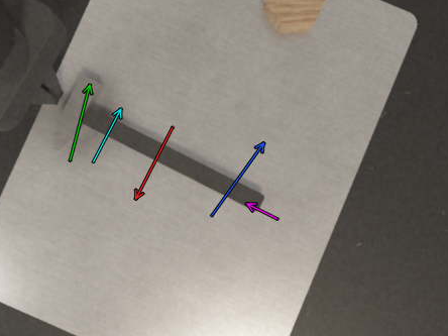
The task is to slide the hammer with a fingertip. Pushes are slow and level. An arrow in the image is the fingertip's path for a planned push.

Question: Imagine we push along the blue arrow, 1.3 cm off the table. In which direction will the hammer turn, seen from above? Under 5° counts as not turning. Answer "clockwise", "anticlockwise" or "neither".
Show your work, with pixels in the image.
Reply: The push goes from (211, 215) to (263, 143).
In the image, it goes mostly up.
The center of mass is at (92, 115).
The push's line passes right of the center of mass.
Pushing up, right of the center of mass, turns it counterclockwise.
Answer: anticlockwise
